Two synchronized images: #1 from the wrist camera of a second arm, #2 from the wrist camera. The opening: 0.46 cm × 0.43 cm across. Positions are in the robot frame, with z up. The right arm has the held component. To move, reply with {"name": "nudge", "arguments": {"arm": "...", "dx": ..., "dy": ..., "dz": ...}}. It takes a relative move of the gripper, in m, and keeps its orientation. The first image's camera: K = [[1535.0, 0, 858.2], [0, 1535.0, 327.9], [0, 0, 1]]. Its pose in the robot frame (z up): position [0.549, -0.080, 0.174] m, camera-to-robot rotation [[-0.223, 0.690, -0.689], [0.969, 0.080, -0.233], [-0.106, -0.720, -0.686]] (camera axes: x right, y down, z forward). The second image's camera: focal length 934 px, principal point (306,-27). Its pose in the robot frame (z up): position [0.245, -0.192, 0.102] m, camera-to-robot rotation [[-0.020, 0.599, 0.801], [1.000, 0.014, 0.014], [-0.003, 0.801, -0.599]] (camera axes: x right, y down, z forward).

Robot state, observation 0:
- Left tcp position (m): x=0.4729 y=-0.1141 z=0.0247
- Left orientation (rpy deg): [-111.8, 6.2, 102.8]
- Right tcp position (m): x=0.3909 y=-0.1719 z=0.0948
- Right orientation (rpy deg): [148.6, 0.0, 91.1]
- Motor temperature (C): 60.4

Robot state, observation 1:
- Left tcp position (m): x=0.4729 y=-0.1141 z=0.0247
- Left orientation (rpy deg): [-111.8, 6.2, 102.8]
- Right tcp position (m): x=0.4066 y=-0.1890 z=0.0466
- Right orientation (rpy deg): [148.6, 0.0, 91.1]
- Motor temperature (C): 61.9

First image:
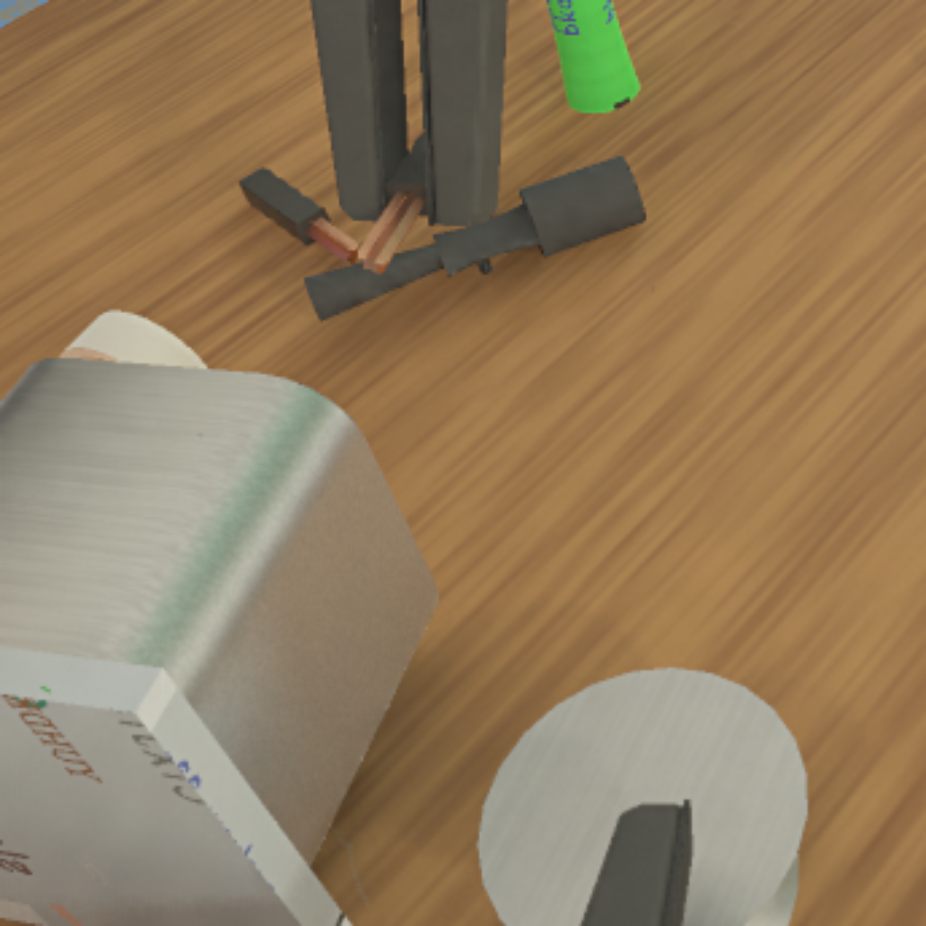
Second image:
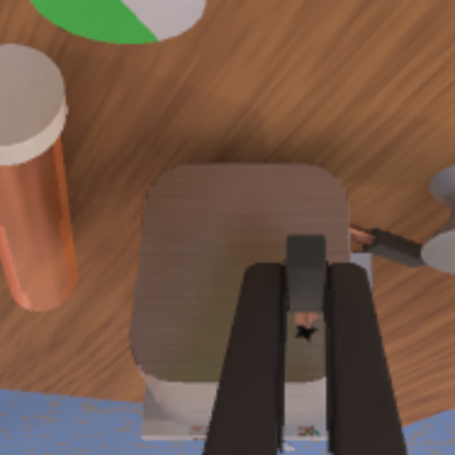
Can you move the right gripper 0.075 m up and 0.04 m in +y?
{"name": "nudge", "arguments": {"arm": "right", "dx": 0.0000, "dy": 0.0400, "dz": 0.0750}}
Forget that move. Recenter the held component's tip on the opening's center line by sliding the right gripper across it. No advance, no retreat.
{"name": "nudge", "arguments": {"arm": "right", "dx": 0.0000, "dy": 0.0000, "dz": -0.0052}}
